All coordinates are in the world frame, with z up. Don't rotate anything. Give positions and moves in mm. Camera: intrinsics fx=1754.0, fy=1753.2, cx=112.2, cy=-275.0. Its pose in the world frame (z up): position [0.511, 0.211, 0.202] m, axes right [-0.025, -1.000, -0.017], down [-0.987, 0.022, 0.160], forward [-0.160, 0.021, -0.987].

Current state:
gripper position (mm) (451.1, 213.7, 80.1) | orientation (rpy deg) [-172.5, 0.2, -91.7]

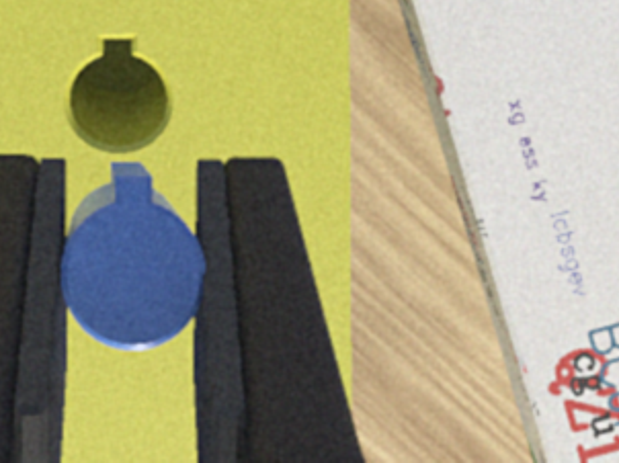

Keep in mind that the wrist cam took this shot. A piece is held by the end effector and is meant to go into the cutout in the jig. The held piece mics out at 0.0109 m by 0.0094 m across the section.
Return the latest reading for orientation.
[-172.5, 0.2, -91.7]
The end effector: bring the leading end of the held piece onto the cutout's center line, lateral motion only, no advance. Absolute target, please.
(450.4, 214.7, 80.1)
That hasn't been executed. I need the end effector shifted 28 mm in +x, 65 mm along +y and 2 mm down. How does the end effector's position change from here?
(28.0, 65.0, -2.0)
